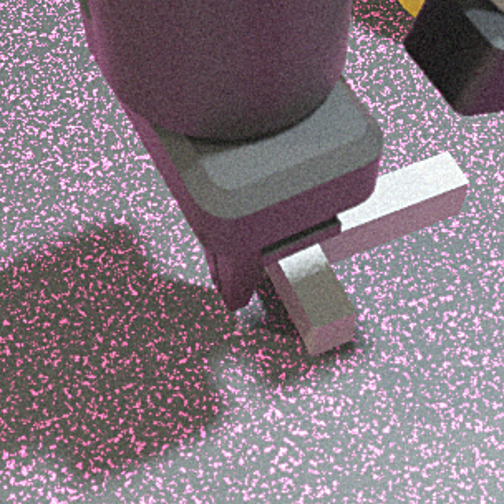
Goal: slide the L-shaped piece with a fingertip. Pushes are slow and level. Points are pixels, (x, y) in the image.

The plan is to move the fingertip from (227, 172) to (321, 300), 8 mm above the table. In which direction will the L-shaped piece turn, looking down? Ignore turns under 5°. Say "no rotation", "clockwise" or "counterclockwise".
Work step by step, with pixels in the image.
In the image, it goes mostly down.
The center of mass is at (349, 239). Projected to the push's height, it's at (348, 243).
The push's line passes left of the center of mass.
Pushing down, left of the center of mass, turns it counterclockwise.
Answer: counterclockwise
